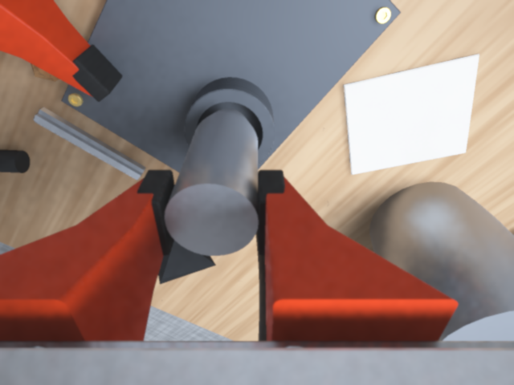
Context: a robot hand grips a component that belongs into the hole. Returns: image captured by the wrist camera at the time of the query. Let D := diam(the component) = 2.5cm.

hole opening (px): (229, 134)
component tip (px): (228, 128)
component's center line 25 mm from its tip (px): (223, 155)
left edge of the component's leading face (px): (208, 124)
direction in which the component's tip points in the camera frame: [0.00, -0.56, 0.83]
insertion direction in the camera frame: [0.00, -0.56, 0.83]
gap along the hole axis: 0.2 cm
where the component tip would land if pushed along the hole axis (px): (228, 126)
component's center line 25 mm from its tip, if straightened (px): (223, 155)

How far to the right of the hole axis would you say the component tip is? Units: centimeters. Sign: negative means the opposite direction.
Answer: -0.1

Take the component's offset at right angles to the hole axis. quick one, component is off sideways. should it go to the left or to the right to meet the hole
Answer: to the right

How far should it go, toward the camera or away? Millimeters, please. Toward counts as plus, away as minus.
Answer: -4 mm
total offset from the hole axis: 0.4 cm
